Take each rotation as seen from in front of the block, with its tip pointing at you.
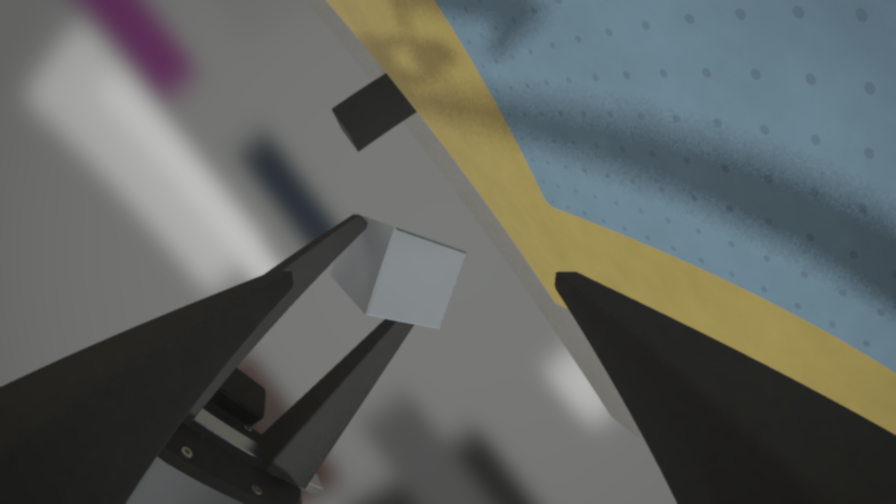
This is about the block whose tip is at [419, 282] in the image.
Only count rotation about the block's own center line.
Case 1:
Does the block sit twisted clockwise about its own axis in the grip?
No
